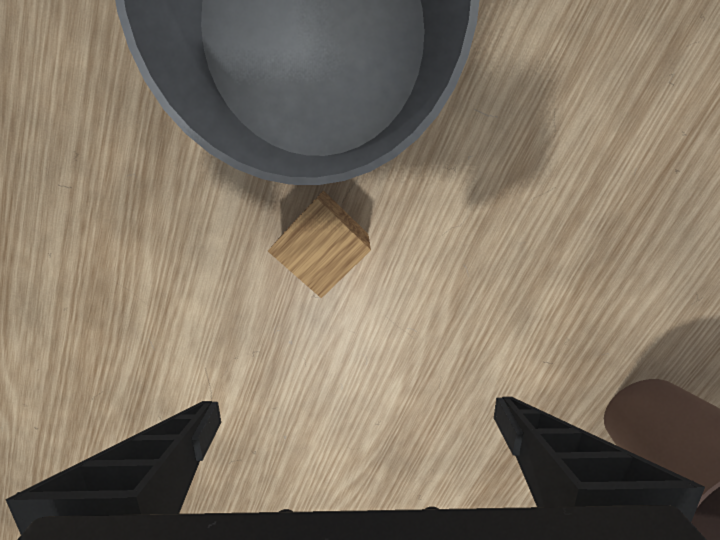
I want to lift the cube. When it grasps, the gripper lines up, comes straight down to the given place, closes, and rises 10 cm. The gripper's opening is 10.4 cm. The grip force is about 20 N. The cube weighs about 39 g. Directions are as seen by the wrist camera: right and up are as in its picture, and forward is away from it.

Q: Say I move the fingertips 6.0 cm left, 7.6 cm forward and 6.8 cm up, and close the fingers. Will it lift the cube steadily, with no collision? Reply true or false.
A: false

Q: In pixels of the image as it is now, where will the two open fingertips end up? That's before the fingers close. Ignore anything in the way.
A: (169, 245) and (345, 244)

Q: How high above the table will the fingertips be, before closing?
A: 2.3 cm
